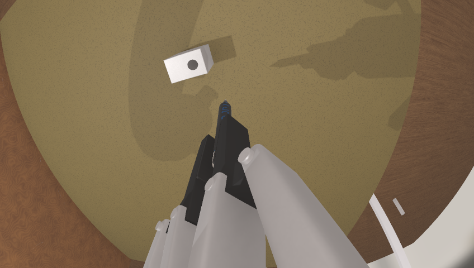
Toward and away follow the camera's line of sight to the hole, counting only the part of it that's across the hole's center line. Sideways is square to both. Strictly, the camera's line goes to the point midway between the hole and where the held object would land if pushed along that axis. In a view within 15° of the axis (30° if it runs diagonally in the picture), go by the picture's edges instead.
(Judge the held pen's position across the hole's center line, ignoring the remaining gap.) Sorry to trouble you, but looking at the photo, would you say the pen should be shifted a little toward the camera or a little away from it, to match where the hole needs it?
toward
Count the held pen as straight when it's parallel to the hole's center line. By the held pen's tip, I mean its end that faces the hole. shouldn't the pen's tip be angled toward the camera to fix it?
yes
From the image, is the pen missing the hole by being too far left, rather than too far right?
No
